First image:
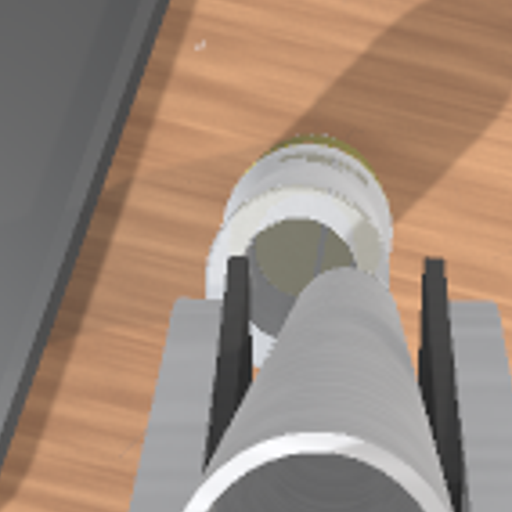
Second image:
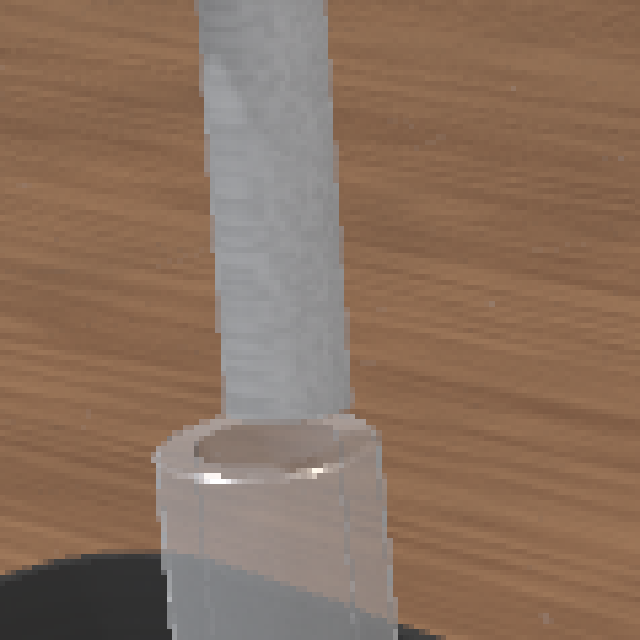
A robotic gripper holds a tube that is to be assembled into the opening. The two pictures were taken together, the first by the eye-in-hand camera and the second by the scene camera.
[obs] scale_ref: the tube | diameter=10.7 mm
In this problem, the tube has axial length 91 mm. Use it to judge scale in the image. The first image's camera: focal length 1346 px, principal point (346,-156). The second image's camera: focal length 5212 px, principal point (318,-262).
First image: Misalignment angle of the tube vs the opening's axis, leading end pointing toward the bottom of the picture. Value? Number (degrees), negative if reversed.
4

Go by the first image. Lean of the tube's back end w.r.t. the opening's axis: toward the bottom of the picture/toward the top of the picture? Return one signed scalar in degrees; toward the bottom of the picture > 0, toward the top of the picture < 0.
-4

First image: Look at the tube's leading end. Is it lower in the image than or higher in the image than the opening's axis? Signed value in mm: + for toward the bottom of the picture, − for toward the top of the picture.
3.5

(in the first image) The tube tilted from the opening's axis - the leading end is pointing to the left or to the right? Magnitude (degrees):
Right, 1°

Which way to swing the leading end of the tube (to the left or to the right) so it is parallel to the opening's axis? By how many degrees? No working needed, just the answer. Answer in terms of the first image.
Left, 1°

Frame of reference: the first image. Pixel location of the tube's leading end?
(345,323)

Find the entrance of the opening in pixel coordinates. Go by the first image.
(297,280)

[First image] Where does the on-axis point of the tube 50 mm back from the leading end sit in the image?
(336,404)

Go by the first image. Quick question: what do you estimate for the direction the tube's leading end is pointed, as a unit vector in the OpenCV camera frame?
[0.01, 0.24, 0.97]

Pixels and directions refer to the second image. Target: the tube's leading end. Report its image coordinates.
(287,407)

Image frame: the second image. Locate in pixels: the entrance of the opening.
(266,442)

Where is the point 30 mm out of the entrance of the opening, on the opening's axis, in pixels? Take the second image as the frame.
(234,99)

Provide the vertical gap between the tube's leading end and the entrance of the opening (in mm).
4.6 mm

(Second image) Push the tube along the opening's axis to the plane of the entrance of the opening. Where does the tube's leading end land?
(292,460)

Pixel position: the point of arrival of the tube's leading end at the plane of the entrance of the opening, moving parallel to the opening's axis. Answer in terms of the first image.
(345,315)
